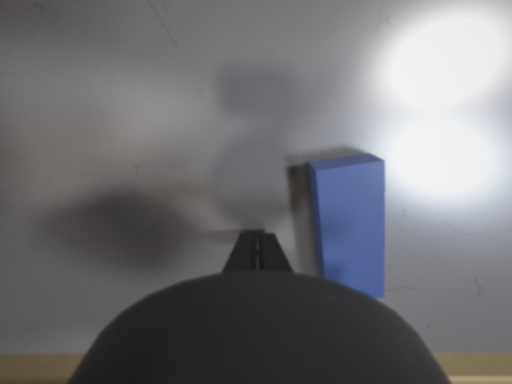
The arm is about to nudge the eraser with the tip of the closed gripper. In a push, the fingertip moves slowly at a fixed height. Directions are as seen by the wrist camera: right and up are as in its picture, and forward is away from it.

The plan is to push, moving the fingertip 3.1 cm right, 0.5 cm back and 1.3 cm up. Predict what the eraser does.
It slides, and turns clockwise by about 20° (seen from above).

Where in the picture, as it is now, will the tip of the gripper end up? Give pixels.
[335, 211]

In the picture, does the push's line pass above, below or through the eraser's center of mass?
Above it
